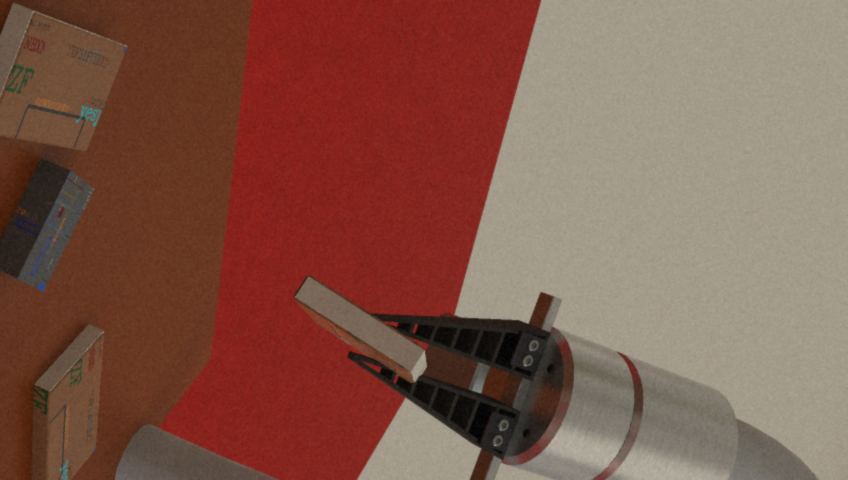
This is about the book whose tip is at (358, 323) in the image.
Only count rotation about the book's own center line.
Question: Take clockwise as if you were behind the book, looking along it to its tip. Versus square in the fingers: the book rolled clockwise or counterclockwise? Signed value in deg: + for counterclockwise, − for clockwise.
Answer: 11
